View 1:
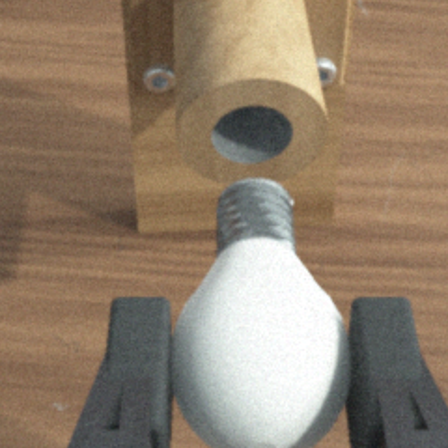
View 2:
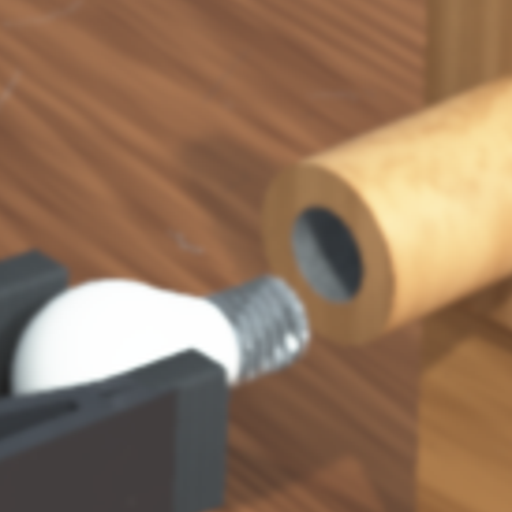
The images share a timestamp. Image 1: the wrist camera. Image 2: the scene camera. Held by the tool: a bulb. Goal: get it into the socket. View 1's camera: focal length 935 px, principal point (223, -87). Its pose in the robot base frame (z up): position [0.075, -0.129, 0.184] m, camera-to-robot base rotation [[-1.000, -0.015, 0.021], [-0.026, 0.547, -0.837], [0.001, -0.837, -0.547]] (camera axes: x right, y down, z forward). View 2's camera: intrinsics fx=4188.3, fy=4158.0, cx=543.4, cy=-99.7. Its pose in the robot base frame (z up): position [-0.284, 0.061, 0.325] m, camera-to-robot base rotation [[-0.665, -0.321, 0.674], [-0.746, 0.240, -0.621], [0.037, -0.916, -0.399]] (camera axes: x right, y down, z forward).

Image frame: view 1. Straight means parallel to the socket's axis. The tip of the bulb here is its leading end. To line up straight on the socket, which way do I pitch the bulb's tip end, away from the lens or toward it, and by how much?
Toward the lens, 3°
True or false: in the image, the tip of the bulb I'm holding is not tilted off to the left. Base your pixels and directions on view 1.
True
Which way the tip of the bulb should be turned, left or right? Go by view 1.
It should be turned to the left.
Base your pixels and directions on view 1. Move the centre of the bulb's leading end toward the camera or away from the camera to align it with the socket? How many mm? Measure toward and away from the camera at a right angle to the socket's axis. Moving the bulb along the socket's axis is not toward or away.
Toward, 6.5 mm
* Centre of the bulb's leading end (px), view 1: (254, 202)
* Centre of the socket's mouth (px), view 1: (252, 135)
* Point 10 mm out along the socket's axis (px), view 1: (258, 184)
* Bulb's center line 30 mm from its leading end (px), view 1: (261, 385)
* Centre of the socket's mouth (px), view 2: (327, 254)
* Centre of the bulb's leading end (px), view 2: (279, 320)
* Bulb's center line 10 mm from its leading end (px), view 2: (217, 342)
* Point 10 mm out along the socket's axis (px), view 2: (269, 280)
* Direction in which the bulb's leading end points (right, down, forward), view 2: [0.73, -0.21, 0.65]
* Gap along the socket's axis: 7.9 mm
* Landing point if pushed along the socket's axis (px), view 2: (325, 299)
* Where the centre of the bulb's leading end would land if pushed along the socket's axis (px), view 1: (250, 163)
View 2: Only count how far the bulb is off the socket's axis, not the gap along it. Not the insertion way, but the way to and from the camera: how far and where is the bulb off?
4.2 mm too far from the camera
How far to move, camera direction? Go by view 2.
4.2 mm toward the camera.
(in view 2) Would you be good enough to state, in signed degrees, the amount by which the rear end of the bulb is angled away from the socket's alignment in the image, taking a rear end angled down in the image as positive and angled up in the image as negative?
-4°
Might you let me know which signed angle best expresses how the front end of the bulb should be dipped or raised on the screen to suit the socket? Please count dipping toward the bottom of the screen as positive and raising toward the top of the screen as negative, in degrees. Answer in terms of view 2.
-4°
